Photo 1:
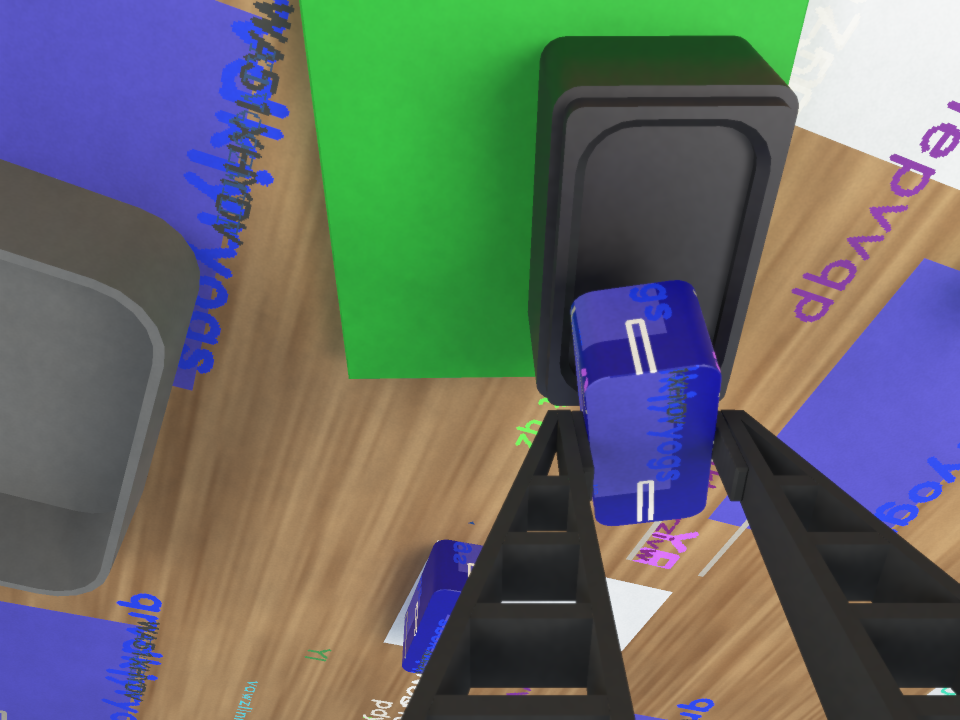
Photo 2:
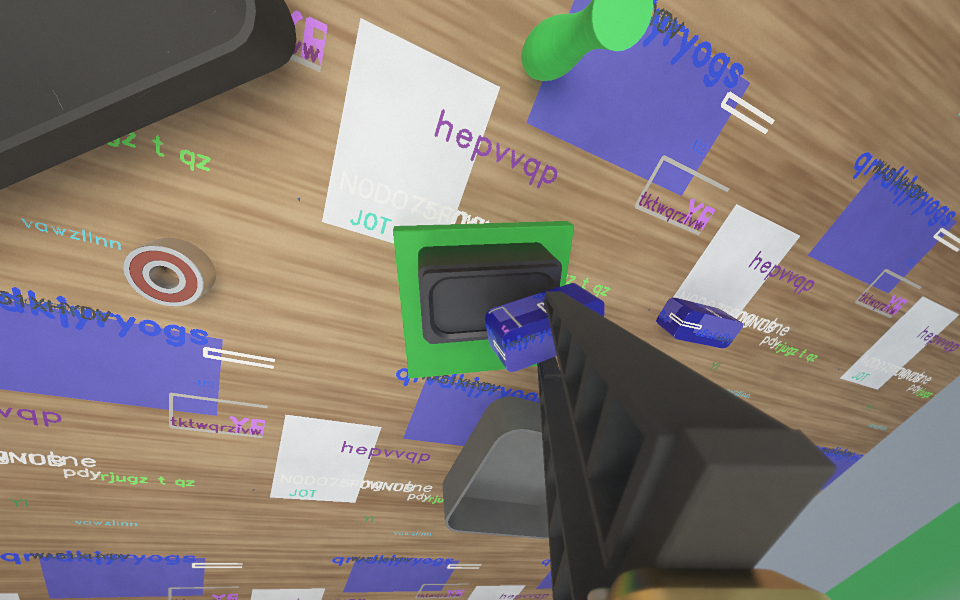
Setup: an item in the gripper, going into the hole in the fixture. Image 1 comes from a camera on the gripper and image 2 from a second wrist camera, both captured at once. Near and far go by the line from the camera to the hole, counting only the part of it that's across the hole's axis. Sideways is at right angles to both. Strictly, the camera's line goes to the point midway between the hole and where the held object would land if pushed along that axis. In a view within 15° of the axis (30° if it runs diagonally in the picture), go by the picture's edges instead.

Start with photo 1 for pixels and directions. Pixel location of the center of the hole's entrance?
[656, 276]

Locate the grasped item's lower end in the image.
[633, 373]

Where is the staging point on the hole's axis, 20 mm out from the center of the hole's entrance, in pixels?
[678, 337]

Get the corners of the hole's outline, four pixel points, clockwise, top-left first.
[590, 131], [769, 129], [707, 389], [566, 391]

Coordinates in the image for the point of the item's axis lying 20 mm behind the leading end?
[651, 455]

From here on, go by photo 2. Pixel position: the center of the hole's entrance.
[493, 306]

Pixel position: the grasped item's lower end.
[534, 315]

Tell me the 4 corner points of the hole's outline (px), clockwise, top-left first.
[431, 281], [553, 274], [546, 328], [435, 337]

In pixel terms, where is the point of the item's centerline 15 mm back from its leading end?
[550, 330]

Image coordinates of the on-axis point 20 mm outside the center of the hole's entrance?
[502, 328]

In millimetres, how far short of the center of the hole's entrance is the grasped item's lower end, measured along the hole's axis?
6.1 mm

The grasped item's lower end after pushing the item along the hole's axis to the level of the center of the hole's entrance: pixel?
[530, 309]

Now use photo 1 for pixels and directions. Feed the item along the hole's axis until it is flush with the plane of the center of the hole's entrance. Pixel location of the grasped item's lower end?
[628, 355]

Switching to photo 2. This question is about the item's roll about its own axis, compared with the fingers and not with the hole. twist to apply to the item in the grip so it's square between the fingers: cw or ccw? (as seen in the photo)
cw

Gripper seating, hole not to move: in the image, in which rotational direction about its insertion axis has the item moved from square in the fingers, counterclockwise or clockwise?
Counterclockwise

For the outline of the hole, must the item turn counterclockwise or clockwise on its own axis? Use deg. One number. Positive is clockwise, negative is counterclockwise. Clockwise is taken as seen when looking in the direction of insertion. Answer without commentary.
9

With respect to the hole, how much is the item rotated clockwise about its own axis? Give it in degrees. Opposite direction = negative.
-9

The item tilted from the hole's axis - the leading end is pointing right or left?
Left

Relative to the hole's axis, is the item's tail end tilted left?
No

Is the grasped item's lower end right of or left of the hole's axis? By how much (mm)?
Right, 16.0 mm

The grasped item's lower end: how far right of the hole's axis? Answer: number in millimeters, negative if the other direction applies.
16.0

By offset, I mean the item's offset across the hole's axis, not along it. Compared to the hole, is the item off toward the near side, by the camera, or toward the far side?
Toward the far side, 11.7 mm.

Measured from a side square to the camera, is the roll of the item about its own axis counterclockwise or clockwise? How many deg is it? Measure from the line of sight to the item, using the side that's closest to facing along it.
Clockwise, 34°
